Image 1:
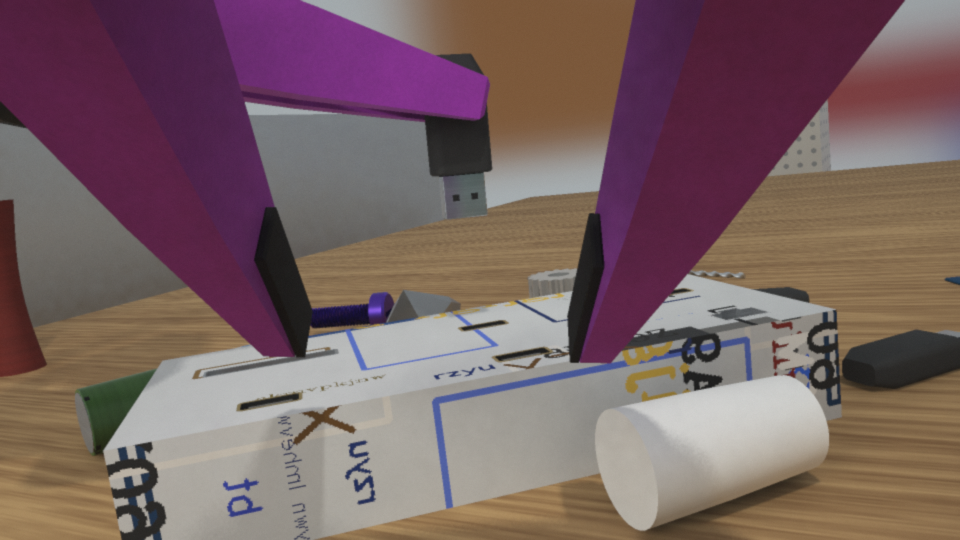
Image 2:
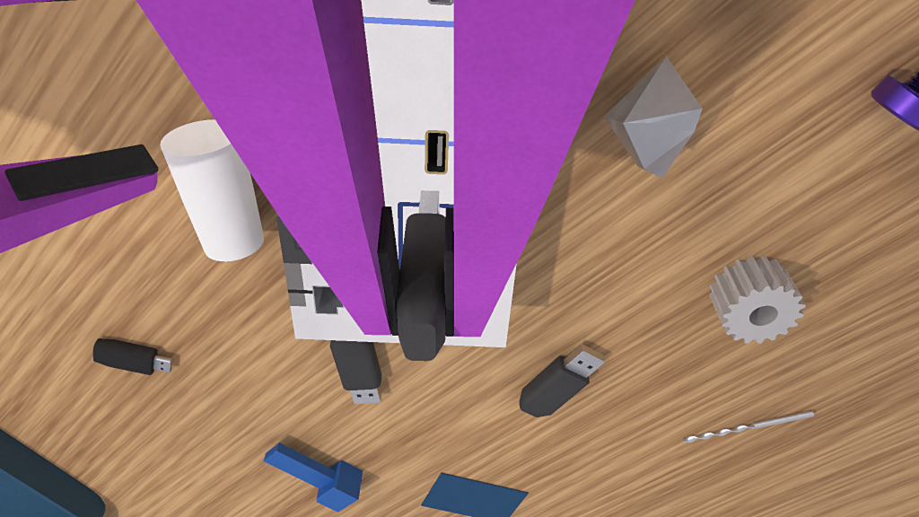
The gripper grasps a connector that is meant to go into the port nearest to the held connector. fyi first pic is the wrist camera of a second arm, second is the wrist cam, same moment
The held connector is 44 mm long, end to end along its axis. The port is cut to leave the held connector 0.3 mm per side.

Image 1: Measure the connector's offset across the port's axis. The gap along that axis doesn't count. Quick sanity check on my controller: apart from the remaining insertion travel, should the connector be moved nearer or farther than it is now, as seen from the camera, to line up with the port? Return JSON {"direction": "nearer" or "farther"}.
{"direction": "farther"}
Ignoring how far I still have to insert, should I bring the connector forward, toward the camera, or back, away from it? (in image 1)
I should bring it back.
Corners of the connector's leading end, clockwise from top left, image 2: (420, 189), (439, 190), (439, 229), (421, 229)
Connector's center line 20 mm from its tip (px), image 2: (426, 263)
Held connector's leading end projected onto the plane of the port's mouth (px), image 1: (478, 326)
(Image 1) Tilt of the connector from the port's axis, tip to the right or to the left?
Left
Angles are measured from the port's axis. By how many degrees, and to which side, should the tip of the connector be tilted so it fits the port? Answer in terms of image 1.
2° to the right
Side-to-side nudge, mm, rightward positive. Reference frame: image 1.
1 mm
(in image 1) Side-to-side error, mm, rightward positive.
-1 mm
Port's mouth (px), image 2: (436, 152)
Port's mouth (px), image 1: (483, 325)
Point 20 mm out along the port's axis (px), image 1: (475, 256)
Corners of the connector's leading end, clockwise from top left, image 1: (442, 219), (483, 214), (488, 215), (446, 219)
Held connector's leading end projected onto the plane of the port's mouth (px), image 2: (435, 148)
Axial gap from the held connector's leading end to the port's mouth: 31 mm
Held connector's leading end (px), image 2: (430, 210)
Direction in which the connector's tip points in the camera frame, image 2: [0.01, -0.65, 0.76]
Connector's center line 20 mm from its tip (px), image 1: (458, 144)
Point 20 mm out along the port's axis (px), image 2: (433, 190)
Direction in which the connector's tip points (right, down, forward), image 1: [0.09, 0.99, 0.14]
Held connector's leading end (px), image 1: (465, 217)
